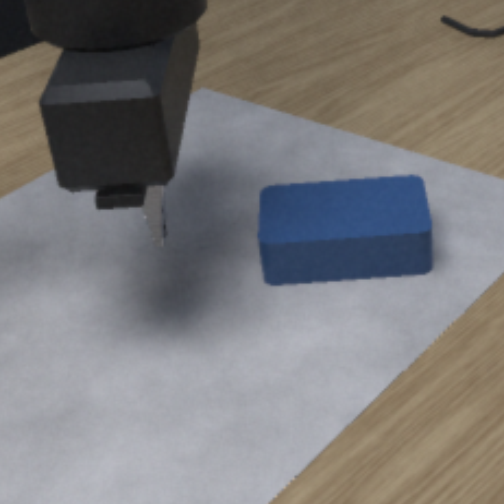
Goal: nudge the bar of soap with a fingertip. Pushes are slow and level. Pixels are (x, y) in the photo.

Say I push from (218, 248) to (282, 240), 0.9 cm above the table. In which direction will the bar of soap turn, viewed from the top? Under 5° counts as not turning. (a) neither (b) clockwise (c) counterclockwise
a
